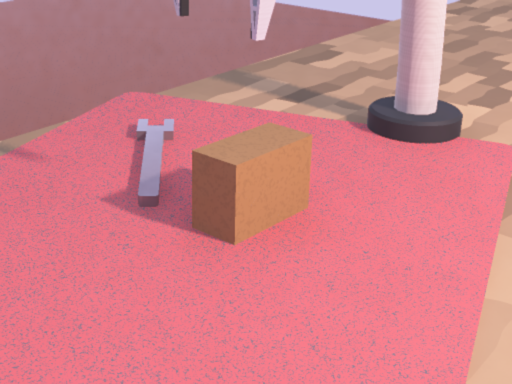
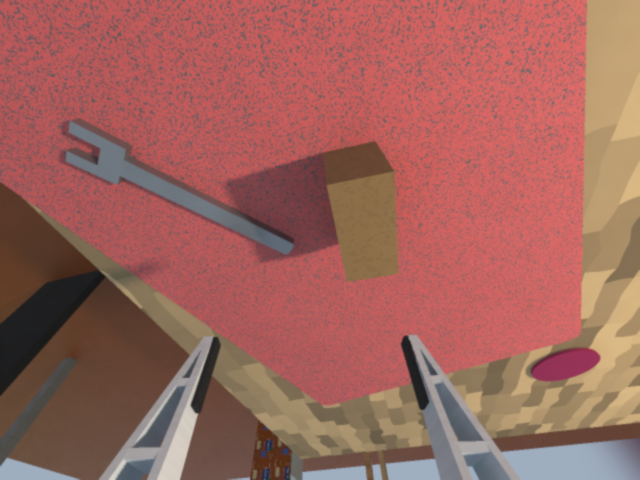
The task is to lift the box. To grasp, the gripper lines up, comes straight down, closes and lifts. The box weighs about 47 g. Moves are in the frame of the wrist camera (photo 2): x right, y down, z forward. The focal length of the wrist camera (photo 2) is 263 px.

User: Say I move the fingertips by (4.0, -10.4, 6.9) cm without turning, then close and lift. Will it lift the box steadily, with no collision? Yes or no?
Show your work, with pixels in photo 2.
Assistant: Open fingertips: (313, 158) and (427, 159)
Their height above the table: 1.5 cm
Way in: clear.
The fingers overlap it by 4.3 cm from their tips.
Width at the pads: 3.9 cm
Once gripped, the pads press on it head-on.
Weight: about 47 g
Center of mass: (360, 212), 3.9 cm horizontally from the middle of where it's gripped
The pads can hold that.
Answer: Yes

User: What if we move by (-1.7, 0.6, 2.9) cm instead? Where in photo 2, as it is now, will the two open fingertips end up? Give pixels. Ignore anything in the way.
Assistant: (208, 331) and (355, 330)

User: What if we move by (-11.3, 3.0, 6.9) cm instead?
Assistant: (98, 345) and (215, 344)

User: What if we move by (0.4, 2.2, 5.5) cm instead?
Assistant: (257, 341) and (382, 341)

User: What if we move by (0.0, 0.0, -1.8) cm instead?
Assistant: (200, 358) and (414, 356)
